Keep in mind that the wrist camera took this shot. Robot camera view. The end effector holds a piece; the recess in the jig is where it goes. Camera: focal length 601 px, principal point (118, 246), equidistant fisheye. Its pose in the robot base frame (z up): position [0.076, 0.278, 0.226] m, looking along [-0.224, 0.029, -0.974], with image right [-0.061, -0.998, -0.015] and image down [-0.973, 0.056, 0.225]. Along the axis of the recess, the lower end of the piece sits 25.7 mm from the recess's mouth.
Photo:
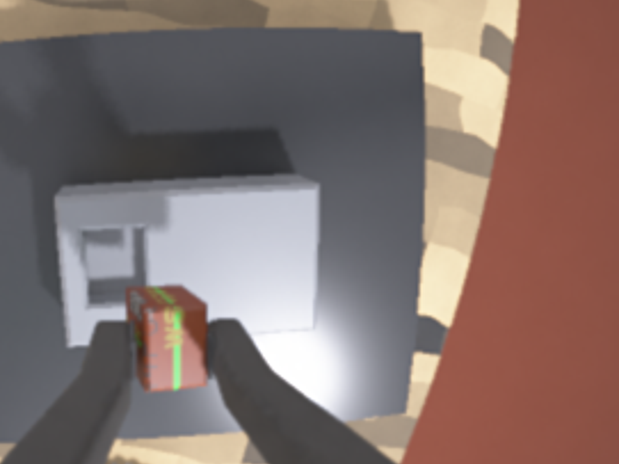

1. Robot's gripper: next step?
Swing the piece's tail end 11° left and 5° to the far side, pivoting on its leading end. Roll it 3° counterclockwise, as seen from its tail end. Shift the piece 10.4 mm left and 8.5 mm to the near side. Then guide it straight in.
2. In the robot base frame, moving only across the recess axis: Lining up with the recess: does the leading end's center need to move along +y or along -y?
+y
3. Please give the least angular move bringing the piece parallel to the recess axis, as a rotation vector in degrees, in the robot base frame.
[-11, -4, 0]
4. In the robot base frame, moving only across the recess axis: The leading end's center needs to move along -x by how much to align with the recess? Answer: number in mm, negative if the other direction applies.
-8.8
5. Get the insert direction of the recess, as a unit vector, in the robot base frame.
[0.00, 0.00, -1.00]
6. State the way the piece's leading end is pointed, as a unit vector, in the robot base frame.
[-0.07, 0.19, -0.98]
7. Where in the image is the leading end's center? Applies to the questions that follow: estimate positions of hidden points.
(153, 321)
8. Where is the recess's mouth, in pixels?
(115, 267)
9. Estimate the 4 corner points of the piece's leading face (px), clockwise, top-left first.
(128, 290), (176, 287), (176, 351), (129, 355)
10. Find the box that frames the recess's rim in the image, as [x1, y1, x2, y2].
[82, 227, 147, 305]
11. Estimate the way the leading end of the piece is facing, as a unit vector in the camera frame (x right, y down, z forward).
[-0.17, -0.14, 0.98]
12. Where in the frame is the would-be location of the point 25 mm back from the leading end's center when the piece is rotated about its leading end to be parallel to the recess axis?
(157, 359)
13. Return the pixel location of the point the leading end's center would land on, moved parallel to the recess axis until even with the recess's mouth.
(149, 293)
